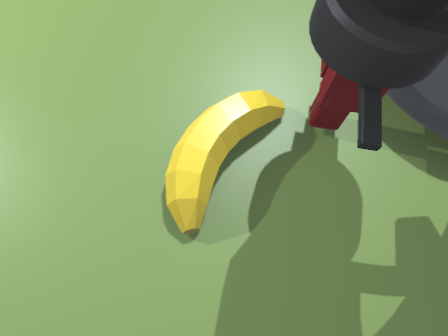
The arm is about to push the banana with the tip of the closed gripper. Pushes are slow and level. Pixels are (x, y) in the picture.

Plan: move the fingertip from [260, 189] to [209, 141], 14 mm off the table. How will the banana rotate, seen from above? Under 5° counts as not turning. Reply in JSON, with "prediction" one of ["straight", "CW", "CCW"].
{"prediction": "CW"}
